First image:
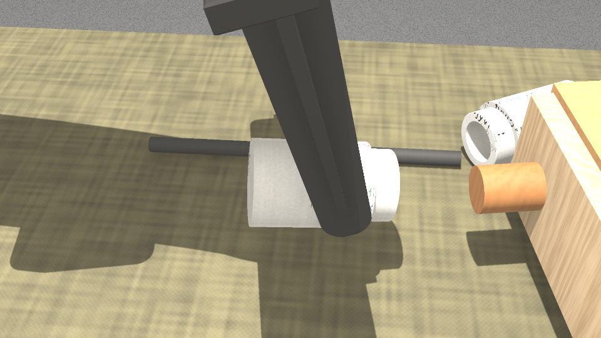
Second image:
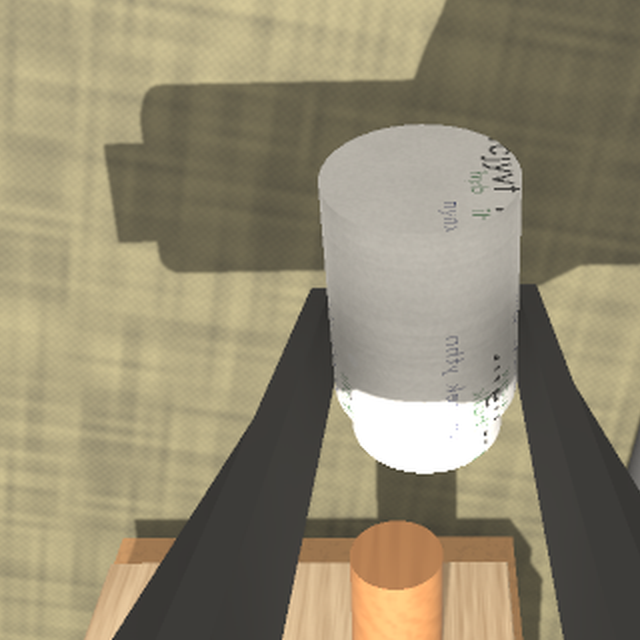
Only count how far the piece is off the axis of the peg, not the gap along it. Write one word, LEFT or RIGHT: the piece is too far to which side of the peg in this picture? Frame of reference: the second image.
RIGHT

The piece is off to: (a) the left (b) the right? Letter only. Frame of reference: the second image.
b

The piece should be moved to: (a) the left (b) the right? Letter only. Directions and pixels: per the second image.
a

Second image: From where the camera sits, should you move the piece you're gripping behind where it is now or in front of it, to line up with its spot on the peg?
In front

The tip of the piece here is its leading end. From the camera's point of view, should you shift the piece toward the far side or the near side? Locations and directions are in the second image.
The near side

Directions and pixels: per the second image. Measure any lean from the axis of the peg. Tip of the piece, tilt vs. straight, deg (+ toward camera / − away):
-8°
